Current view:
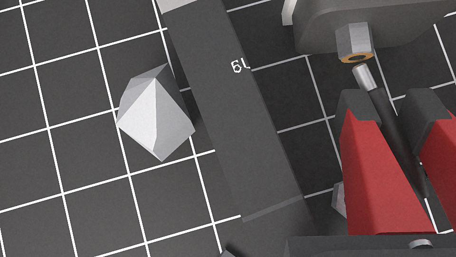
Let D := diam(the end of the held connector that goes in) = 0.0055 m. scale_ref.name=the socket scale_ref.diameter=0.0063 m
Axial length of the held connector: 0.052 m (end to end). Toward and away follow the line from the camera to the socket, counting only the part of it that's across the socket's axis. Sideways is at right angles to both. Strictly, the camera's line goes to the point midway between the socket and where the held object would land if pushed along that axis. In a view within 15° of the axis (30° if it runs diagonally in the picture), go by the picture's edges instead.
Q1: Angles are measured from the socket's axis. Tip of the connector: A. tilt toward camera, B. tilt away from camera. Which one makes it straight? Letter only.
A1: B

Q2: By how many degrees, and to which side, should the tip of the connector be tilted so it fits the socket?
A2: 16° to the right
